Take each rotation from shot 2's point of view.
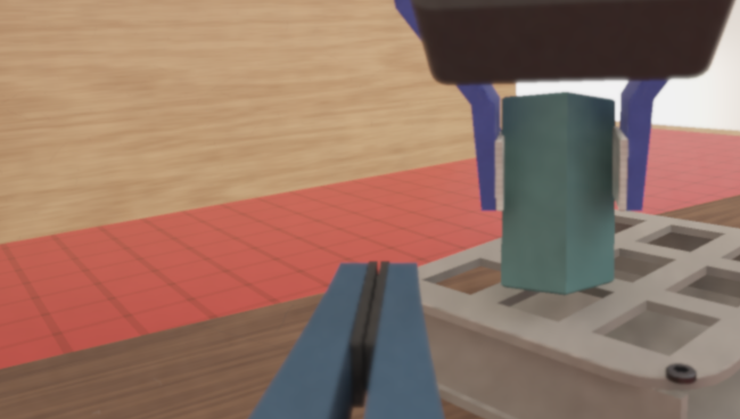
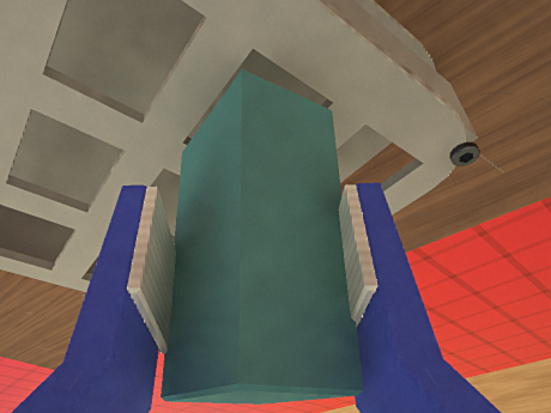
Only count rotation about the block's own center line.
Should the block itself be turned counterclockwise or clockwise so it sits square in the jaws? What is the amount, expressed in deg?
30.9° counterclockwise
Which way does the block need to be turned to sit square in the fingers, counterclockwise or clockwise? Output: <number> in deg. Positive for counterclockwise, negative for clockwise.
30.9
